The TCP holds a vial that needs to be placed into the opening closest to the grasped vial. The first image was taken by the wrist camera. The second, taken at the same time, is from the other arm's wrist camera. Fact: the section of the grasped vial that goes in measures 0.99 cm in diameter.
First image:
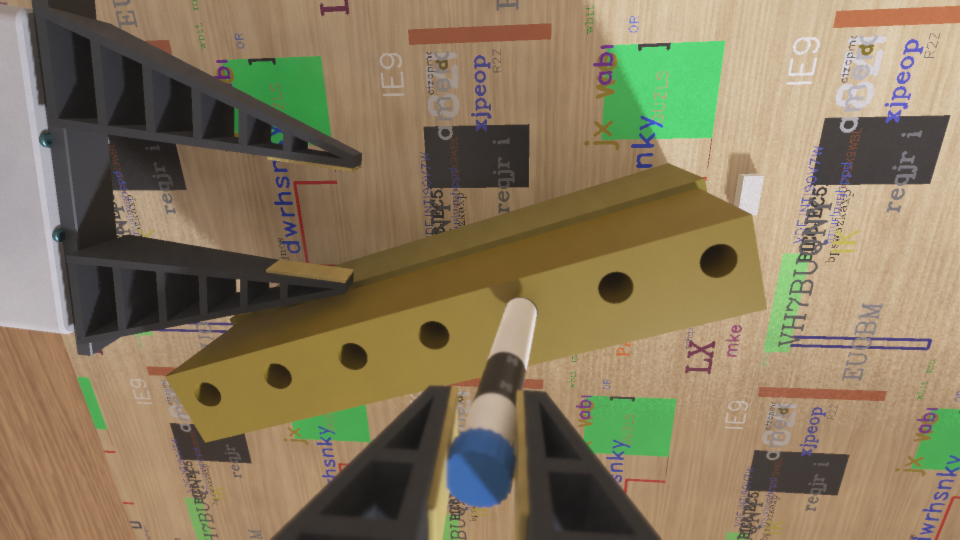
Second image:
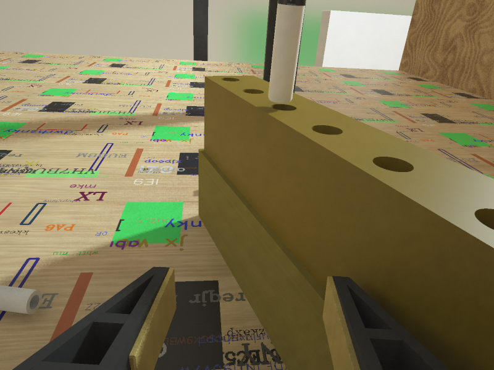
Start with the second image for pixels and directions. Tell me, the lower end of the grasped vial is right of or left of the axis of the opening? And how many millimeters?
left, 1.9 mm
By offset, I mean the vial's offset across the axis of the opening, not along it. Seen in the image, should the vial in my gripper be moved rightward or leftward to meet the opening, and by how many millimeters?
Rightward, 1.9 mm
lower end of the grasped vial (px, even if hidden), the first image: (521, 311)
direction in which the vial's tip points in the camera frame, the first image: [0.18, -0.33, 0.93]
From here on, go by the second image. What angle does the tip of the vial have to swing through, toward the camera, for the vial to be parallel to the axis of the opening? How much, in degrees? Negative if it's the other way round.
5.0
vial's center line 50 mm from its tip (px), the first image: (495, 406)
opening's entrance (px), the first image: (521, 312)
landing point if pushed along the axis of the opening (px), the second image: (279, 107)
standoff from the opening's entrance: 3.1 mm
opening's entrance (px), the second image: (283, 107)
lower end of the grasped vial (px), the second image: (279, 99)
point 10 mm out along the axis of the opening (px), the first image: (520, 326)
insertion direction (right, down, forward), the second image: [-0.06, 0.89, 0.45]
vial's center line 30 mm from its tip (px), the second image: (289, 19)
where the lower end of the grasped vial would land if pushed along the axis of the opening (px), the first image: (521, 307)
